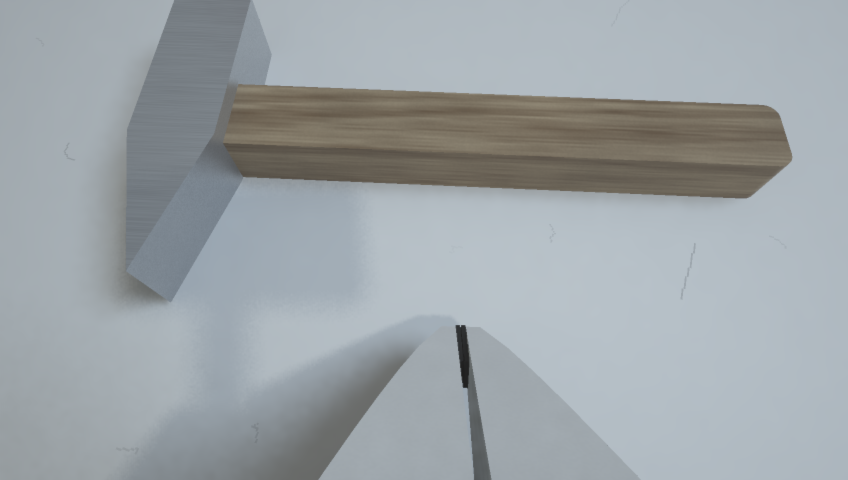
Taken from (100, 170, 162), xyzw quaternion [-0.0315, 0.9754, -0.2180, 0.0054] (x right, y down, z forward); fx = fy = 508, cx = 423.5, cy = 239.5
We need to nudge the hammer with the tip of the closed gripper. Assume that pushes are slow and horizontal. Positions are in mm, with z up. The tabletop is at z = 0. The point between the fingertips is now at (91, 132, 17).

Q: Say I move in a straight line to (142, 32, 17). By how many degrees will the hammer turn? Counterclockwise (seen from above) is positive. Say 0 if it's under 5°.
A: 38

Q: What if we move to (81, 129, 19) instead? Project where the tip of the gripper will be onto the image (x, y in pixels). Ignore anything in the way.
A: (497, 326)
